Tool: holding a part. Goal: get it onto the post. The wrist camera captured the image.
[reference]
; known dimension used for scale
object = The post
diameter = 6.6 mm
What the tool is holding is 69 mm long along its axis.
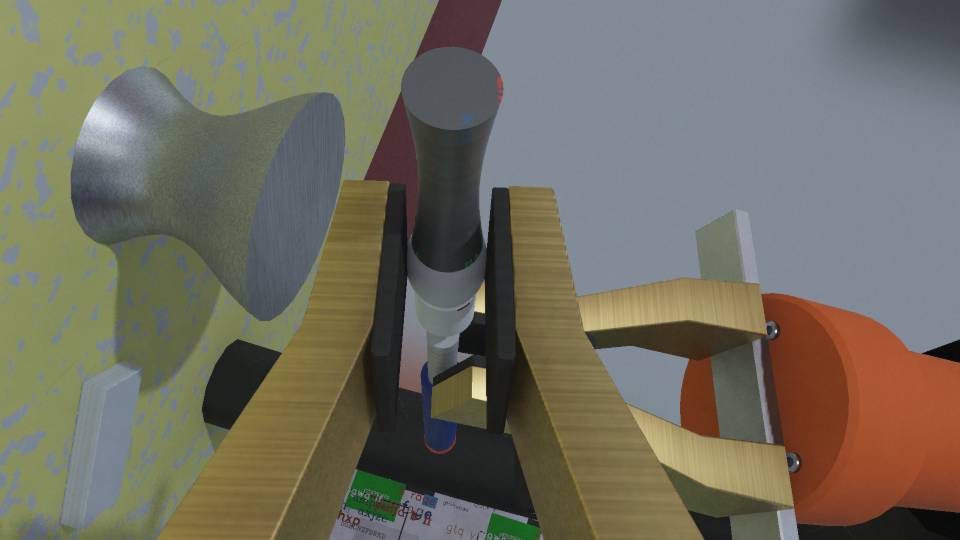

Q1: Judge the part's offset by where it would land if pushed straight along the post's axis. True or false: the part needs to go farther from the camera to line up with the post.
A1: False
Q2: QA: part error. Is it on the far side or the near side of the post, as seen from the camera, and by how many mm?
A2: Far side, 3.4 mm
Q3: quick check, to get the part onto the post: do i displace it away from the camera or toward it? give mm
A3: toward the camera, 3.4 mm
